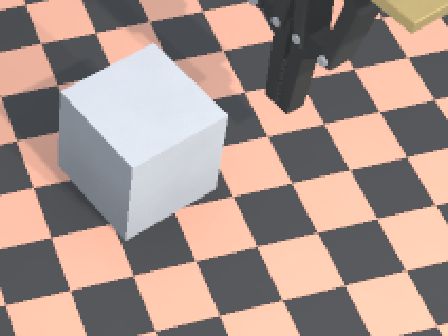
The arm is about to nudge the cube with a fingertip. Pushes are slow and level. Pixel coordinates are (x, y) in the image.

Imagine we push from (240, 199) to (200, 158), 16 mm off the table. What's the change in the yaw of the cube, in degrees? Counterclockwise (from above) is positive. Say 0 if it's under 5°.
24
